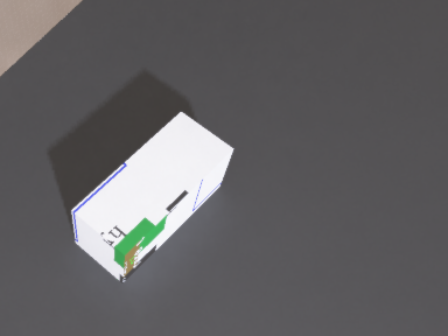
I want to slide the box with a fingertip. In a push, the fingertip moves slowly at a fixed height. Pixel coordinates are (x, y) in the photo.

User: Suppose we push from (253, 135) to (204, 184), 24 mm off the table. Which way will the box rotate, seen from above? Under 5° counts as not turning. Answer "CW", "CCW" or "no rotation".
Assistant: CW
